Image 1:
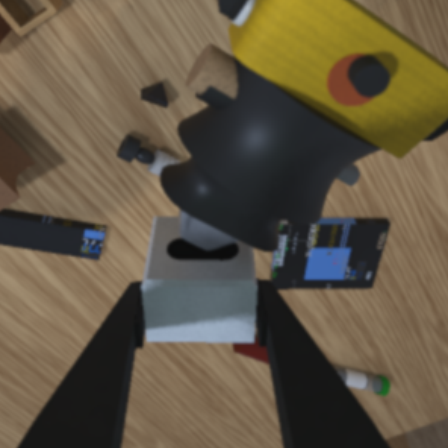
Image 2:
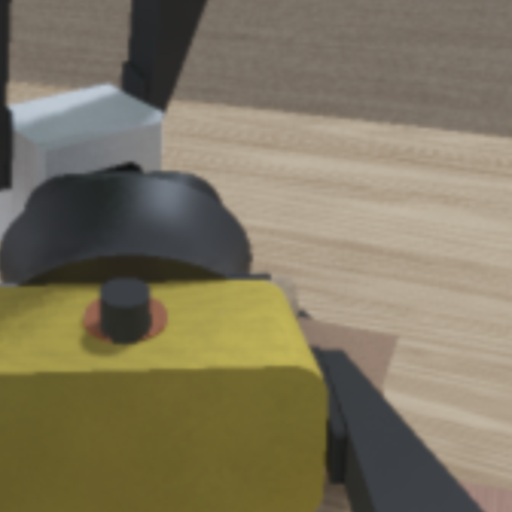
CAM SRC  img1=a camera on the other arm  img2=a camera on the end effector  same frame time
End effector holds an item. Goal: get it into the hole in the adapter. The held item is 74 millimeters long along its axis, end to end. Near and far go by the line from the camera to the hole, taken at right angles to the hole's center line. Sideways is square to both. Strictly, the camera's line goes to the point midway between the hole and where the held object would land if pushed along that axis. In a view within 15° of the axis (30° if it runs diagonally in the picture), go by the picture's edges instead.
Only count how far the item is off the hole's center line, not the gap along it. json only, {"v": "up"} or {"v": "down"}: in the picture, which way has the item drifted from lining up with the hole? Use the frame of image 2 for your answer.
{"v": "up"}

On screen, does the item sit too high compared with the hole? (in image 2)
Yes

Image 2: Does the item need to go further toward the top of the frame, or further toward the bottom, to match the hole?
Further toward the bottom

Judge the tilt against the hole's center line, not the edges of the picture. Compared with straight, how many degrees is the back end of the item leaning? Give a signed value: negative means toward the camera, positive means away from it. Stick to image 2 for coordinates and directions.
-25°

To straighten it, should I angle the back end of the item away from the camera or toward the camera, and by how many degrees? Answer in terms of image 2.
Away from the camera, 25 degrees

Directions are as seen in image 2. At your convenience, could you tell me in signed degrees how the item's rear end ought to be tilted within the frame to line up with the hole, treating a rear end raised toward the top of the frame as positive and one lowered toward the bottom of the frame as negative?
+22°

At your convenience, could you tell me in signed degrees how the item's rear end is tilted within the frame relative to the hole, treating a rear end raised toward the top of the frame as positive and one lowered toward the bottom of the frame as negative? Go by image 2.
-22°
